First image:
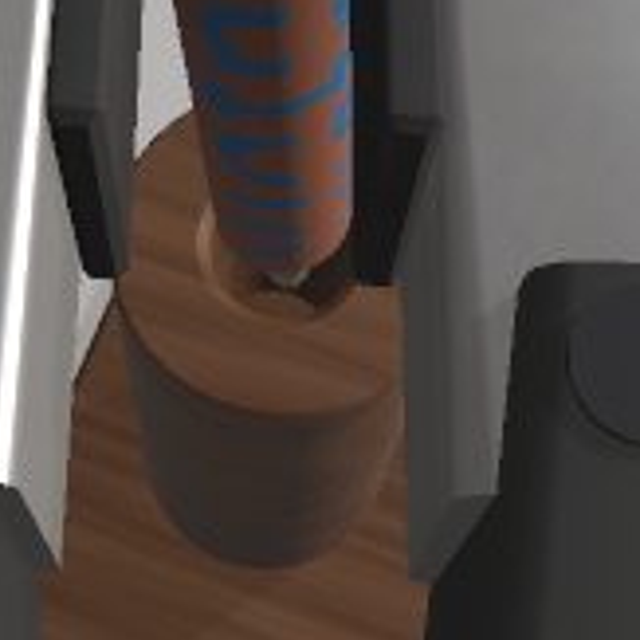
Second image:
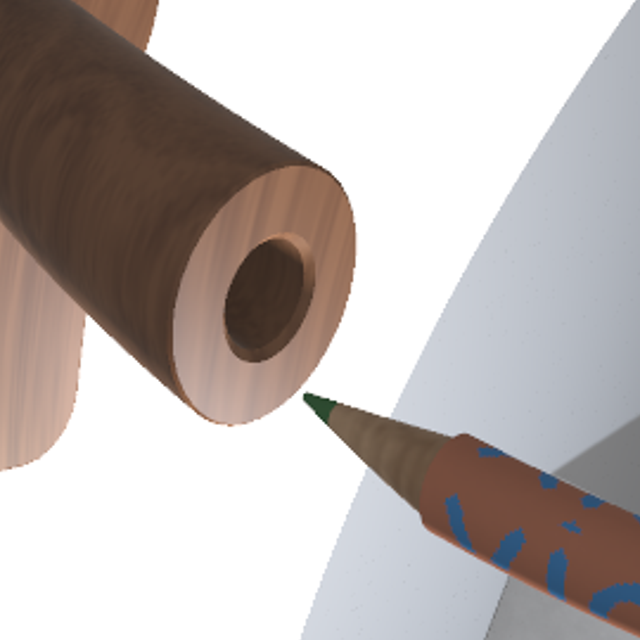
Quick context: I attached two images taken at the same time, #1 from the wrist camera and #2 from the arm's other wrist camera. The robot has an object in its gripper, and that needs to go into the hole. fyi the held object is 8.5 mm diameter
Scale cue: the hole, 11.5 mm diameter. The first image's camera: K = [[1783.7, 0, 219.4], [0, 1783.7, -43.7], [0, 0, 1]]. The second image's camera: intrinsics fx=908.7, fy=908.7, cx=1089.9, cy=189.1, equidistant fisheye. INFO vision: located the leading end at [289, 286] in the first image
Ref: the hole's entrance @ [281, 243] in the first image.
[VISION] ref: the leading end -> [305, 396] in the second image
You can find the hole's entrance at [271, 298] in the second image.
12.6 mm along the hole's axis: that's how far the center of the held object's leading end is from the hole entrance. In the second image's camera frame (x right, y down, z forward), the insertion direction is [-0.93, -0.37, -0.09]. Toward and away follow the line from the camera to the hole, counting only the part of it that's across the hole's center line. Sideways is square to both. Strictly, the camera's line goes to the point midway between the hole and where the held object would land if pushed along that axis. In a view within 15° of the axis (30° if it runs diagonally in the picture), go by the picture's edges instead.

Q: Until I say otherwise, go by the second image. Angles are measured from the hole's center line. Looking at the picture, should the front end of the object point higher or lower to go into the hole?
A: higher

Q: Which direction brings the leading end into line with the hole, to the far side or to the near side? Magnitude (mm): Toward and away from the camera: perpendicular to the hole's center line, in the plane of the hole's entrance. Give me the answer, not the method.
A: far side, 5 mm

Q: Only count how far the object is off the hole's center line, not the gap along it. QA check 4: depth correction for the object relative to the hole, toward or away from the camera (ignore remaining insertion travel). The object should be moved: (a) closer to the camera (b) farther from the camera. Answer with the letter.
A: b

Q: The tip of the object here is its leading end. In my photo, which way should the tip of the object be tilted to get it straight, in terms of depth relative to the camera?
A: Toward the camera

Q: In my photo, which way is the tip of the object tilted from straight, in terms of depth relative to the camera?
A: Away from the camera
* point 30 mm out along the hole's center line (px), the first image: [294, 87]
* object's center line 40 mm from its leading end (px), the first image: [268, 52]
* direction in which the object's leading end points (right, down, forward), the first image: [0.06, 0.46, 0.89]
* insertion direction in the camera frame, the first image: [0.00, 0.47, 0.88]
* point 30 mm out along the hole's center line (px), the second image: [506, 445]
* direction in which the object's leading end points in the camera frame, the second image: [-0.95, -0.32, -0.06]
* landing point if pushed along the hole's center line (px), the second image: [217, 331]
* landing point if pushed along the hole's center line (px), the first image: [284, 337]

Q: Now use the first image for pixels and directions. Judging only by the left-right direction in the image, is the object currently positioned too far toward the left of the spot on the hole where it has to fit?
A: No
